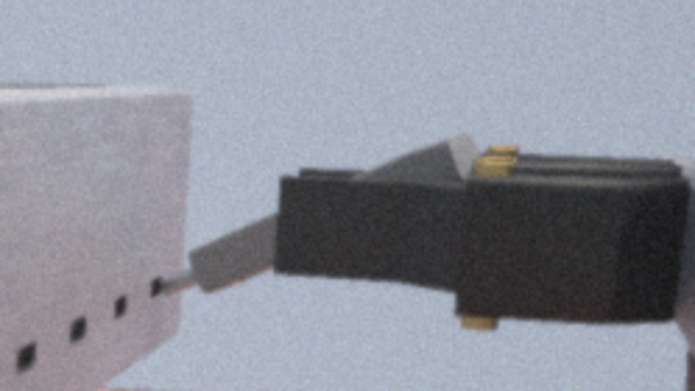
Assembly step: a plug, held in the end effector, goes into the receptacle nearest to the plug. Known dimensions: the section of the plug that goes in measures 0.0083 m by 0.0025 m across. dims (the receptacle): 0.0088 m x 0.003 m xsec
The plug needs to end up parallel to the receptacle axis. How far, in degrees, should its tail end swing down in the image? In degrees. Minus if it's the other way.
23
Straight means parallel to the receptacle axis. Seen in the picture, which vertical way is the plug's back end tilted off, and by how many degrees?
Up, 23°
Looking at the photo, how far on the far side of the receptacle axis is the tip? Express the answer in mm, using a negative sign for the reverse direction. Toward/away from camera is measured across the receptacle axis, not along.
4
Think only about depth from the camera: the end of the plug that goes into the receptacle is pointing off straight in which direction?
Away from the camera
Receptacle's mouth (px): [156, 287]
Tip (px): [172, 285]
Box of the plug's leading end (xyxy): [157, 275, 186, 296]
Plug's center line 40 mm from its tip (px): [407, 182]
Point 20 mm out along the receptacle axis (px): [292, 295]
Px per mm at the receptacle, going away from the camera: 1.3
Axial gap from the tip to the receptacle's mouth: 2 mm
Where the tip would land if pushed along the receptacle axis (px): [161, 285]
